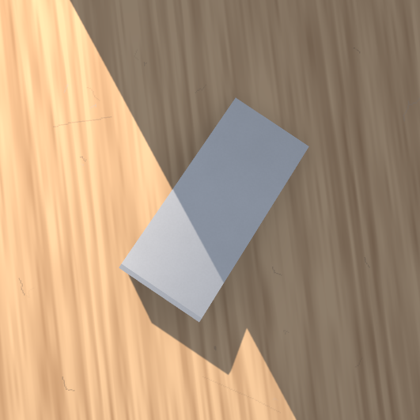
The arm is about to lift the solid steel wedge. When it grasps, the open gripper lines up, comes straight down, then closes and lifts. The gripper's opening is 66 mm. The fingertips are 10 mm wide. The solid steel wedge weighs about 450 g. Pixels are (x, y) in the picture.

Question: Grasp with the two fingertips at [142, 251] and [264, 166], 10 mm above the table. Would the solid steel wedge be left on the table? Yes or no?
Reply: Yes
